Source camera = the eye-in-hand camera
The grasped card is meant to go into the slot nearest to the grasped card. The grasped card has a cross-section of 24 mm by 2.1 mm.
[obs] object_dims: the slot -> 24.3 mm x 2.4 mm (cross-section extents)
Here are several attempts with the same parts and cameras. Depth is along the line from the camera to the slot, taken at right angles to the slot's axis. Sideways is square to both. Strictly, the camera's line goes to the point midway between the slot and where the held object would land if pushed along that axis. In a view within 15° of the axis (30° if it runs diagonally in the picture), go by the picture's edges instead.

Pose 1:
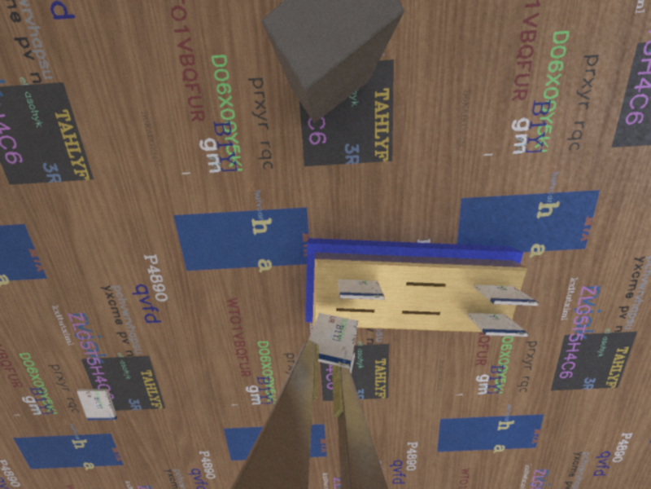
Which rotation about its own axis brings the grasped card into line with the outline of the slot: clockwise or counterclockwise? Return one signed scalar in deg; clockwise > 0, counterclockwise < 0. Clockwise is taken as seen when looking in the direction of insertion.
-1
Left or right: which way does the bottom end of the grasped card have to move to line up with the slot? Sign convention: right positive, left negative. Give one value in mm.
+11
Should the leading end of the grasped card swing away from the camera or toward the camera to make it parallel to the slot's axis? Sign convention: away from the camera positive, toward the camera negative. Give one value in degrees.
+7
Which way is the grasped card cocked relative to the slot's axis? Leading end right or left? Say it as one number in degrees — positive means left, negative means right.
-15
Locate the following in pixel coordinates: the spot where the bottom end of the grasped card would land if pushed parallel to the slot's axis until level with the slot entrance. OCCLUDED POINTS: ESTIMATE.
[337, 310]
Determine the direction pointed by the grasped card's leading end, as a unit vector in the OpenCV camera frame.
[0.24, -0.43, 0.87]

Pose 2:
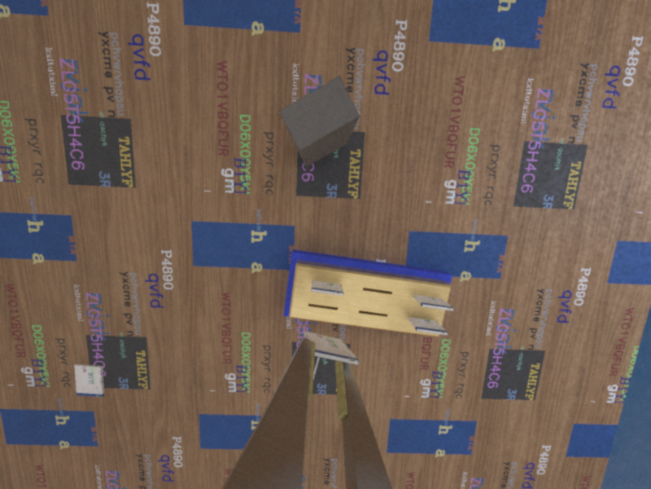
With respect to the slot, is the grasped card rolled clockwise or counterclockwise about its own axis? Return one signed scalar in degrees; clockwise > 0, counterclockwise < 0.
+9
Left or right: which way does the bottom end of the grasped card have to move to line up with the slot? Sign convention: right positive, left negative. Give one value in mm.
+1
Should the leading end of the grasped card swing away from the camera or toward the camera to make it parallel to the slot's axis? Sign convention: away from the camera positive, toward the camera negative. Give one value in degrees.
-10
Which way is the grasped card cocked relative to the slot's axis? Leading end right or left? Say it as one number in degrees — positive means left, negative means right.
+12
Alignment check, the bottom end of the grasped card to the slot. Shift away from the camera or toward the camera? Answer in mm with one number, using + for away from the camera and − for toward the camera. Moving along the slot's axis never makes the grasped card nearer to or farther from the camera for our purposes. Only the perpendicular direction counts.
+3
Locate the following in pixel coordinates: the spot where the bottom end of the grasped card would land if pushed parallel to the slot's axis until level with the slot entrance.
[322, 303]
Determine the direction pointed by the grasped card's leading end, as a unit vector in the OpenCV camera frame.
[-0.23, 0.02, 0.97]

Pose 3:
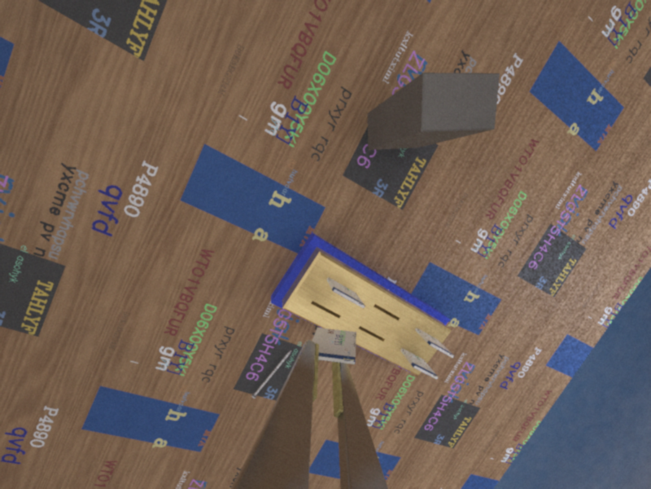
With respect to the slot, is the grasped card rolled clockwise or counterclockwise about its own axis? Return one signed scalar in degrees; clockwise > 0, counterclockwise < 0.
-30
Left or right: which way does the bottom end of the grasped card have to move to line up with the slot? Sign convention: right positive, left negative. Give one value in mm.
-1
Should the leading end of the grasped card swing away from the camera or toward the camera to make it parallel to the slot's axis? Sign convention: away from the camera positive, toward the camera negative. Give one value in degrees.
-14
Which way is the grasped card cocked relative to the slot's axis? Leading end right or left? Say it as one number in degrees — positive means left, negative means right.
-15
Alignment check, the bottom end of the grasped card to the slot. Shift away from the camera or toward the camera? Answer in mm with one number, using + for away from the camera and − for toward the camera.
-3
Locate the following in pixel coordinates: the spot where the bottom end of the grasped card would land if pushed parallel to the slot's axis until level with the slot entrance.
[329, 313]
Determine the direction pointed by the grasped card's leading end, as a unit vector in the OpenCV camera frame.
[0.14, -0.10, 0.99]

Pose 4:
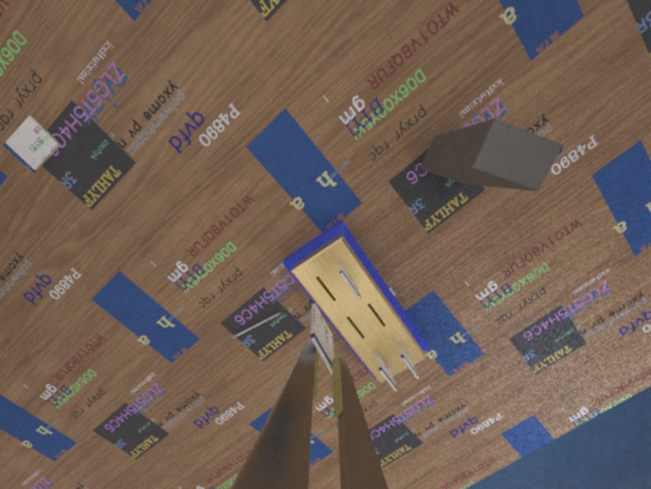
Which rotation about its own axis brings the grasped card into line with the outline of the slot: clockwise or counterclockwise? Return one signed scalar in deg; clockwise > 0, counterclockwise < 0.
-9
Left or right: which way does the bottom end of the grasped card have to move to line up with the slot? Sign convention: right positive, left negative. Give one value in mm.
+3
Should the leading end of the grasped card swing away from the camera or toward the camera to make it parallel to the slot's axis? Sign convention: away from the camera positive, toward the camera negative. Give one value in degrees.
0
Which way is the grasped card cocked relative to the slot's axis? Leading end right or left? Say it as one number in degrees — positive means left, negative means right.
0
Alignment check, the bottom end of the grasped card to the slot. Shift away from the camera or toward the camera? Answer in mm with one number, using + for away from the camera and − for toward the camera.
0
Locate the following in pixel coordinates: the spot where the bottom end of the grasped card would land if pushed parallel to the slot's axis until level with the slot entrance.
[321, 289]
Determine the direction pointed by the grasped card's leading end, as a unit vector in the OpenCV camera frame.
[-0.02, -0.28, 0.96]

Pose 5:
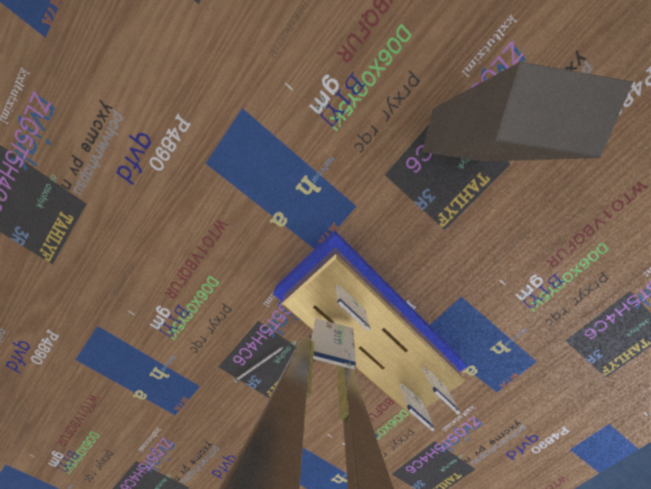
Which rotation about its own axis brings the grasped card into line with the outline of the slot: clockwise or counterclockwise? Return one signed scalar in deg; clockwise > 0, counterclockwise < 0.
+31
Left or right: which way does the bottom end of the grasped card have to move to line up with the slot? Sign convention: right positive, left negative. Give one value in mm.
-4
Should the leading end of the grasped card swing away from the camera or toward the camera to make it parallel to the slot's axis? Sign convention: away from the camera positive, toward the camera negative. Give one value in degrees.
-1
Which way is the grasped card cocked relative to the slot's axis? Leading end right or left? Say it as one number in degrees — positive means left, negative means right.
-3
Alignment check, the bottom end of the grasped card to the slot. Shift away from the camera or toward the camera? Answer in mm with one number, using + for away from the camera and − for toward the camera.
-2
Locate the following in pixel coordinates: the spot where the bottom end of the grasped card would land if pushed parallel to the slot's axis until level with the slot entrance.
[333, 321]
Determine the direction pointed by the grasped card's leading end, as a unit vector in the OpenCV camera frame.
[0.06, -0.28, 0.96]
